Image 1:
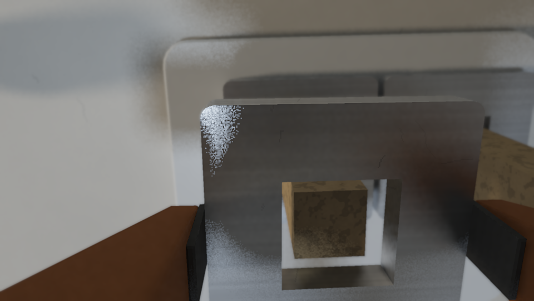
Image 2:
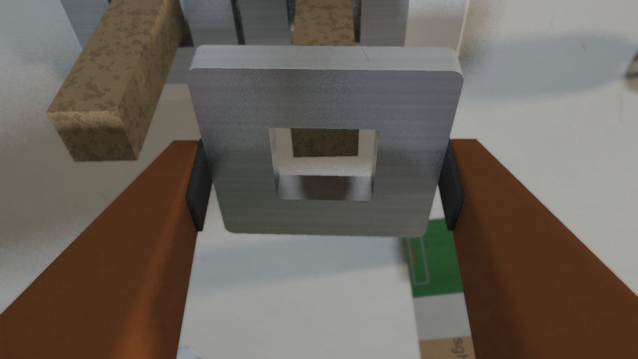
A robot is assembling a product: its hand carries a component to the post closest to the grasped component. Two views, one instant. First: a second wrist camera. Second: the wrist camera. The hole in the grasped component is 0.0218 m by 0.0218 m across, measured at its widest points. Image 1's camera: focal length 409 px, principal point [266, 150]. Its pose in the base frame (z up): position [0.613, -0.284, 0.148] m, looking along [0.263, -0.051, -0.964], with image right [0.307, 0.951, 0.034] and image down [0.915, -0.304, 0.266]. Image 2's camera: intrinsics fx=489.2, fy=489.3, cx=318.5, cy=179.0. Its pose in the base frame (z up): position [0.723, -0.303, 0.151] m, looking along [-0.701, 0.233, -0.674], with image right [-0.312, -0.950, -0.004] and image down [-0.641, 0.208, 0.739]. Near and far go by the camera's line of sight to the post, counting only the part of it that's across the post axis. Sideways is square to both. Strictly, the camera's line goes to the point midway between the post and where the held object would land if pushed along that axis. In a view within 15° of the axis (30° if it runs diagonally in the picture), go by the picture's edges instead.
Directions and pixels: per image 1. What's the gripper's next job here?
It's lined up and straight, so slide it straight on.
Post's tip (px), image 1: [330, 225]
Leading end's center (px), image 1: [331, 218]
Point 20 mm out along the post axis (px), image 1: [353, 280]
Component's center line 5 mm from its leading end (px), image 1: [337, 229]
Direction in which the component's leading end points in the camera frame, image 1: [-0.07, -0.26, 0.96]
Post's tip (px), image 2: [324, 132]
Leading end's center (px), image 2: [325, 142]
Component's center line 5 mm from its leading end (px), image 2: [324, 158]
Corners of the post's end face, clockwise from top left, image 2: [288, 106], [360, 105], [358, 156], [293, 157]
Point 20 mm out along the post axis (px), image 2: [325, 202]
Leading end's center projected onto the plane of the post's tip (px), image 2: [325, 139]
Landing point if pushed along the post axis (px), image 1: [330, 216]
